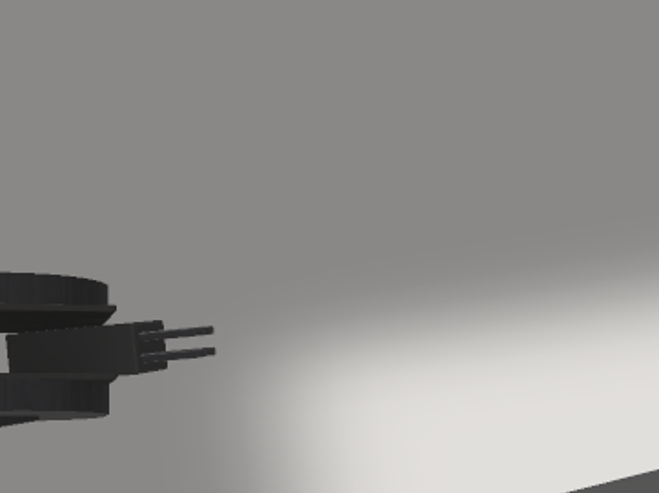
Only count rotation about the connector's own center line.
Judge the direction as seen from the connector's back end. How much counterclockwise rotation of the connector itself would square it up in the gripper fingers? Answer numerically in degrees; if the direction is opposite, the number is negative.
8
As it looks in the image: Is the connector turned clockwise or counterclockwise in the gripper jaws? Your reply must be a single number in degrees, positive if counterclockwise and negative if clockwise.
8
